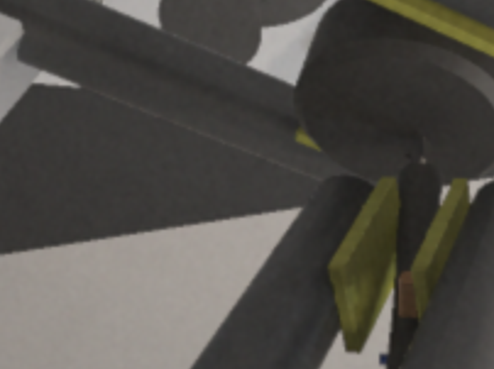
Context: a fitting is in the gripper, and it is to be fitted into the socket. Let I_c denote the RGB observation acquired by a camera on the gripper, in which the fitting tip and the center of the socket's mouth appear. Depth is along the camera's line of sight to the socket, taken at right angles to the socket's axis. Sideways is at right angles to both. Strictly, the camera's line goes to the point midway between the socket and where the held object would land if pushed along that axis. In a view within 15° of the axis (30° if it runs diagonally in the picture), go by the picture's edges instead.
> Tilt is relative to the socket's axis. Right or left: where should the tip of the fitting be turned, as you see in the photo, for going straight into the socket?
right
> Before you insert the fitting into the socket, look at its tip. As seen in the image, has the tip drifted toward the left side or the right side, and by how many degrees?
The left side, 6 degrees
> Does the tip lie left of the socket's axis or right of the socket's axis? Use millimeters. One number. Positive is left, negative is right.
-0.4
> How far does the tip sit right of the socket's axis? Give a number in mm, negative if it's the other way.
0.4
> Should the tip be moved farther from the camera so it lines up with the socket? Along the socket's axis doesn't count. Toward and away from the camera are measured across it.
yes
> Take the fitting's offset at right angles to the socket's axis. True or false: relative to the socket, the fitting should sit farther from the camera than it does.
True
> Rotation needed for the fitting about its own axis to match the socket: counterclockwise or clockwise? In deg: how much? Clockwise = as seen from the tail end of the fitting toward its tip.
Hard to tell from this view: probably between 28° clockwise and 13° counterclockwise. A closer look or another angle would help.
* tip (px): (423, 144)
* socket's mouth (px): (418, 155)
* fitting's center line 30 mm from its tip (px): (411, 294)
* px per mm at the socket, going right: 6.0
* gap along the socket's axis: 1.0 mm
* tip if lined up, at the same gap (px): (417, 160)
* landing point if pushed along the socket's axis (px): (424, 140)
